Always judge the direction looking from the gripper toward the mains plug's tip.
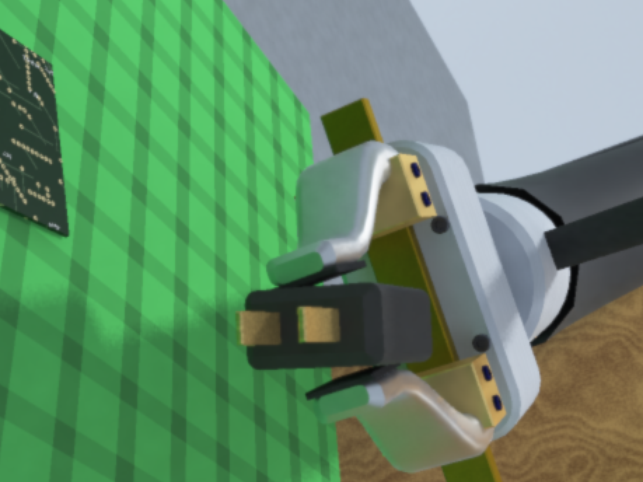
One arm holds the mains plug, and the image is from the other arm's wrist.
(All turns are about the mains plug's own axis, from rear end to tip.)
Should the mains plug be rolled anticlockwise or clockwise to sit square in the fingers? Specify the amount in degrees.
14° clockwise
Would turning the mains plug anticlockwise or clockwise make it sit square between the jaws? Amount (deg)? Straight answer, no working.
14° clockwise
